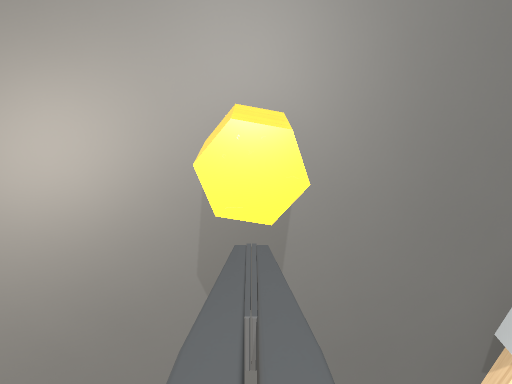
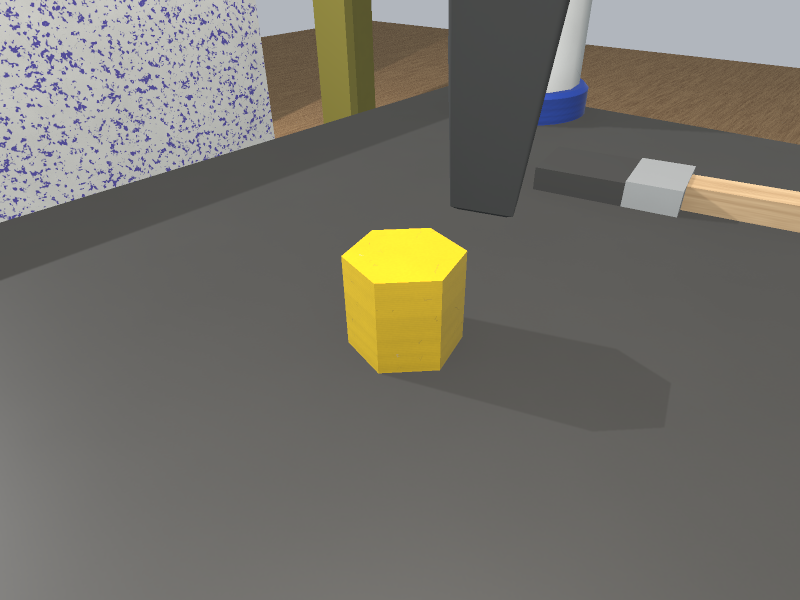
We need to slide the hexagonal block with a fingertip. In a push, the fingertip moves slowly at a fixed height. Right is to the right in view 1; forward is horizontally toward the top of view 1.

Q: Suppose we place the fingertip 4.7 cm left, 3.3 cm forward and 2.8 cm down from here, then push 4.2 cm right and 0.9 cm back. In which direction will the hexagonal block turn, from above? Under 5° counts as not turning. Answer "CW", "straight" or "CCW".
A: straight
